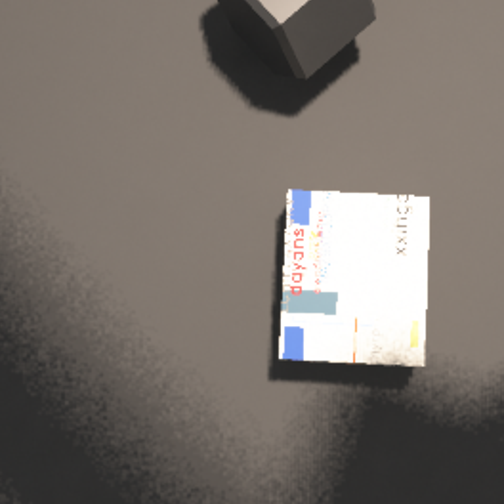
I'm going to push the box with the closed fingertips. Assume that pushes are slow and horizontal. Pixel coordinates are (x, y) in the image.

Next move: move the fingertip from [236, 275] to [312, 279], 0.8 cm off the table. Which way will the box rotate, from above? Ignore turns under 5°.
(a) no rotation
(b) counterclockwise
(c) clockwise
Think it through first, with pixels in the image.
In the image, it goes mostly right.
The center of mass is at [353, 280].
The push's line passes through the center of mass.
Pushing right, through the center of mass, slides it with almost no turn.
Answer: a
